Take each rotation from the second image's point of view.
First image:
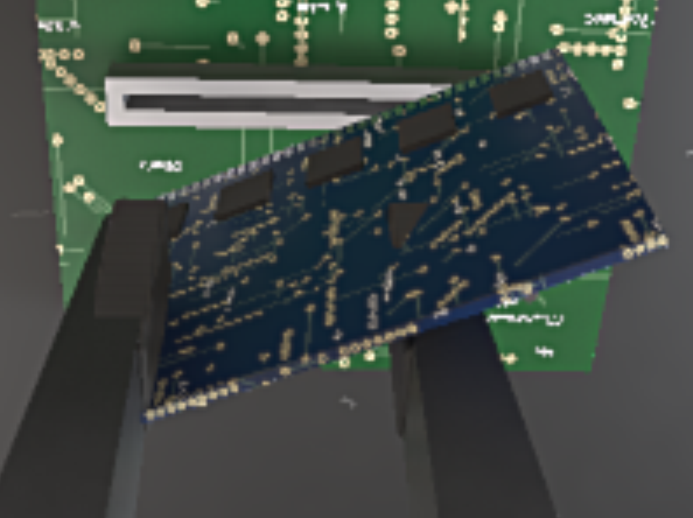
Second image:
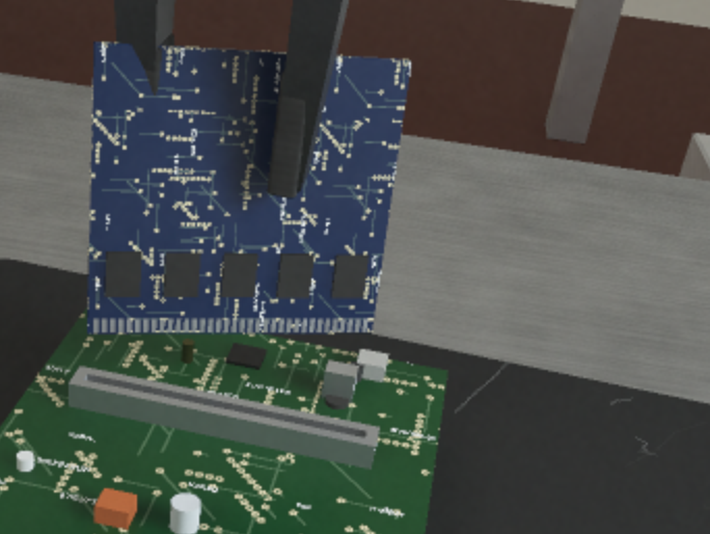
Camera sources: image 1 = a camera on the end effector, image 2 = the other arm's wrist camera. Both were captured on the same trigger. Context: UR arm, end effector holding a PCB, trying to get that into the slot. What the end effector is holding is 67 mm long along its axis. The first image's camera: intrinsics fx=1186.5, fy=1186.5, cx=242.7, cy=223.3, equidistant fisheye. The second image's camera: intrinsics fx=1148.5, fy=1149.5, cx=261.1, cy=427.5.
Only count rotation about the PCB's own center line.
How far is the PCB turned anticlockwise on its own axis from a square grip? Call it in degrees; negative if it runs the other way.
24
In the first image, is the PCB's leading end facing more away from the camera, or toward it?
Away
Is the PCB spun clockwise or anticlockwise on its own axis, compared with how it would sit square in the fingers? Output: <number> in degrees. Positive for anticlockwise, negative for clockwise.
24
